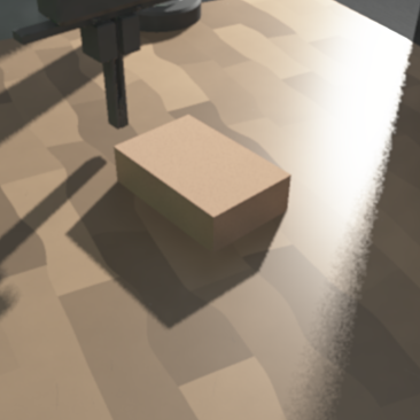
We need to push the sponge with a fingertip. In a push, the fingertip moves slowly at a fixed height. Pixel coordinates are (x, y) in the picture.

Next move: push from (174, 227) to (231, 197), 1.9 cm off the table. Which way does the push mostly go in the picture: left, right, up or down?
right

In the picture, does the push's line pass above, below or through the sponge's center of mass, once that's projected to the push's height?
Below it

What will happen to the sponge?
It slides, and turns counterclockwise by about 25° (seen from above).
